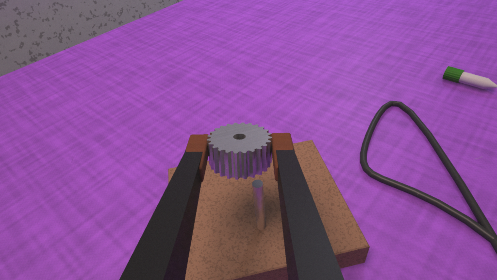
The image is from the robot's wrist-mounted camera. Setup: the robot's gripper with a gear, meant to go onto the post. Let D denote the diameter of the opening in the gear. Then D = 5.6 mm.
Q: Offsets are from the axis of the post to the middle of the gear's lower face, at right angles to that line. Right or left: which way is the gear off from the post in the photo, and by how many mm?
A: Left, 6.7 mm
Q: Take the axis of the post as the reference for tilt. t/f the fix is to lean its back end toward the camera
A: true
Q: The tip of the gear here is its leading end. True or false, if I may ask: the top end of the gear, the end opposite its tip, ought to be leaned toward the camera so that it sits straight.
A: True
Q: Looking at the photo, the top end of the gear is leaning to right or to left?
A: right
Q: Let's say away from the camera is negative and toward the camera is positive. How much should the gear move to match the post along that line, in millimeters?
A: +3.6 mm
